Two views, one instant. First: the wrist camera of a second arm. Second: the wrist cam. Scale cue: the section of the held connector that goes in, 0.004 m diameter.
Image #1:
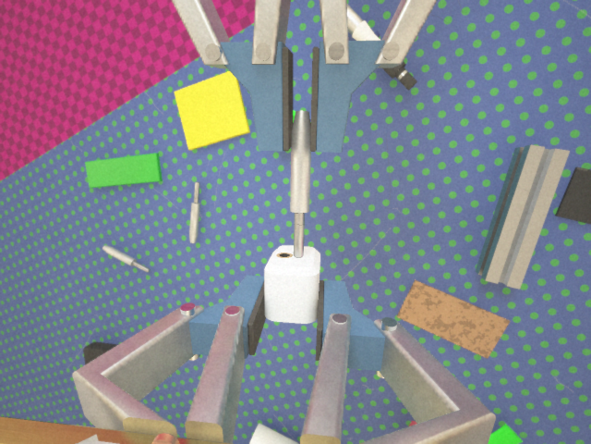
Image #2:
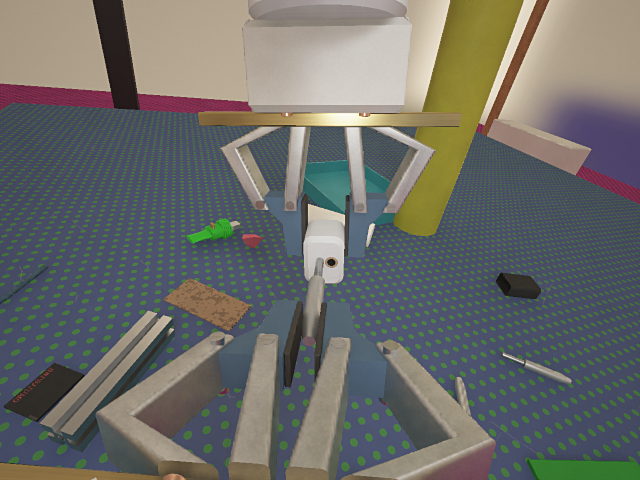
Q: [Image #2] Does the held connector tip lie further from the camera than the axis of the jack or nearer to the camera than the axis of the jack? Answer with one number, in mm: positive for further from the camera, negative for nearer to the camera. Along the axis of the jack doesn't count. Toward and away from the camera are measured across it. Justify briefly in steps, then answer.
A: Image #2: leading end at (320, 260), jack at (331, 262)
Image #1: leading end at (298, 256), jack at (284, 255)
Let g be the gap along the axis, d the offset away from image #2's camera, and s the offset to the right in image #2
s ≈ -5.7 mm
In image #2 it looks -0.7 mm out along the axis: 0.55 g + 0.84 d + 0.03 s = -0.7
In image #1 it looks -0.5 mm out along the axis: 0.94 g + 0.33 d + 0.07 s = -0.5
Solving: g = 0.1 mm, d = -0.7 mm
So: -0.7
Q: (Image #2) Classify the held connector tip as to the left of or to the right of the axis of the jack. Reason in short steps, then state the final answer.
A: Leading end at (320, 260), jack at (331, 262)
Gap along the axis ≈ 0.2 mm
Pushed straight in, it lands at (320, 259)
Its miss has a component of 11.5 px to the left
Scale that way ≈ 2.01 px/mm
Offset = 11.5 / 2.01 = 5.7 mm
So: left
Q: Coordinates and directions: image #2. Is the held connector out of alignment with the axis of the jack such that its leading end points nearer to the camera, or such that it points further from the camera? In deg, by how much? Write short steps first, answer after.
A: If it were straight, the held connector would be seen about 33° from end-on
It's seen about 33° from end-on
Its rear end leans 33 - 33 = 0°
So: 0 deg
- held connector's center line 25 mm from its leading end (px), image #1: (300, 192)
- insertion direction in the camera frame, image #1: [-0.02, 0.97, 0.23]
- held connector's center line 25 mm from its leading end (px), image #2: (315, 291)
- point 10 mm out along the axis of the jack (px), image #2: (330, 274)
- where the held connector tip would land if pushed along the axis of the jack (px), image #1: (298, 257)
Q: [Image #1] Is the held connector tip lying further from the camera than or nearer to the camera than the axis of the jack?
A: nearer
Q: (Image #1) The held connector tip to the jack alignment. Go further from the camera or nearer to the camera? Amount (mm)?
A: further, 1.8 mm
